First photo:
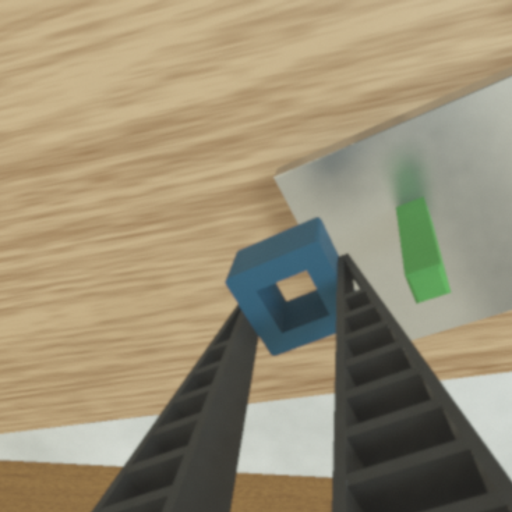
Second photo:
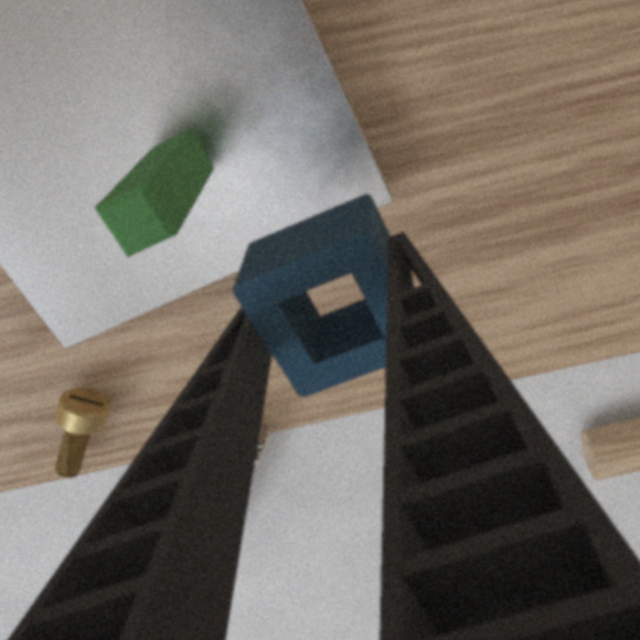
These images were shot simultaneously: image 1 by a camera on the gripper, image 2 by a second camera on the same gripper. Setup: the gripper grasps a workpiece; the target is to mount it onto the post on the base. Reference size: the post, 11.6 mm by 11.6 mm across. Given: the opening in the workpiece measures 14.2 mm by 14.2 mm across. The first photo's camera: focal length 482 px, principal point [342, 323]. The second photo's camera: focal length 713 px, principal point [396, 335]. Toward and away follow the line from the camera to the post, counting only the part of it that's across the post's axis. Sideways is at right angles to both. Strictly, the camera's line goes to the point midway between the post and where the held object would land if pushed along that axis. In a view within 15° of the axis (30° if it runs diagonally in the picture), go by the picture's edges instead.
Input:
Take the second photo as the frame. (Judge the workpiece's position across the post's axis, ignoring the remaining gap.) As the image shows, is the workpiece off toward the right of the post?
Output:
Yes
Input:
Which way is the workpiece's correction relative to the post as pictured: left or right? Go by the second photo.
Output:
Left
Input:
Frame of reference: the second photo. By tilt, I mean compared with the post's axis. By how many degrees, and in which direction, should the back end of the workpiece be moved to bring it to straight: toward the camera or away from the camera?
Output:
6°, toward the camera
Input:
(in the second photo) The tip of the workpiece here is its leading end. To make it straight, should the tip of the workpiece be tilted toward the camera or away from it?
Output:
The tip should be tilted 6° away from the camera.
